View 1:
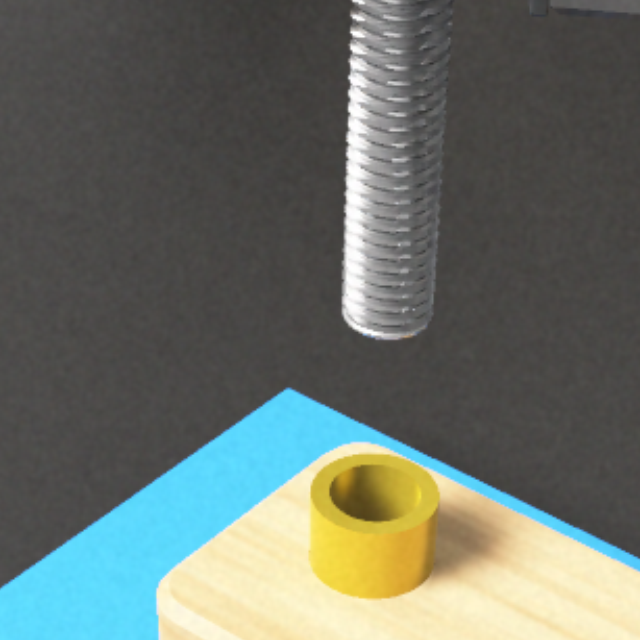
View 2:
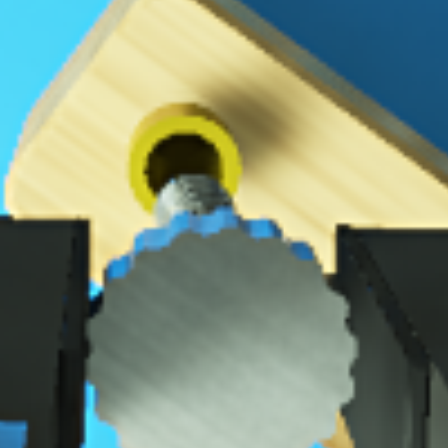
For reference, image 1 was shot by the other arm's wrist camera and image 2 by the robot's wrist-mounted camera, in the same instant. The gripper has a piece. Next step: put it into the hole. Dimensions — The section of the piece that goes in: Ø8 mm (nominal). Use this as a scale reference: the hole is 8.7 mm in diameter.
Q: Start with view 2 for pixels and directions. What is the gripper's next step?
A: It's lined up and straight, so push it straight in.
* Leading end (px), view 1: (387, 316)
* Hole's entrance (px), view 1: (375, 492)
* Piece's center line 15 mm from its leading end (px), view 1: (394, 160)
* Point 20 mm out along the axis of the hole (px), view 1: (384, 313)
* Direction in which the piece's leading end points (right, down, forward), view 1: [-0.10, 0.75, 0.66]
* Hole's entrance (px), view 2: (184, 170)
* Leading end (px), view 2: (194, 212)
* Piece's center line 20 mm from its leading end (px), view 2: (204, 268)
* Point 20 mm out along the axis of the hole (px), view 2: (191, 214)
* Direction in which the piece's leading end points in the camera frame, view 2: [0.04, -0.16, 0.99]
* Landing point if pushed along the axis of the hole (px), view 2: (186, 170)
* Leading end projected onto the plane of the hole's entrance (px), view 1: (378, 492)
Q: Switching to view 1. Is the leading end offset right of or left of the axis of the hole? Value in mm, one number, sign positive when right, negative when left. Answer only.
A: 0.3
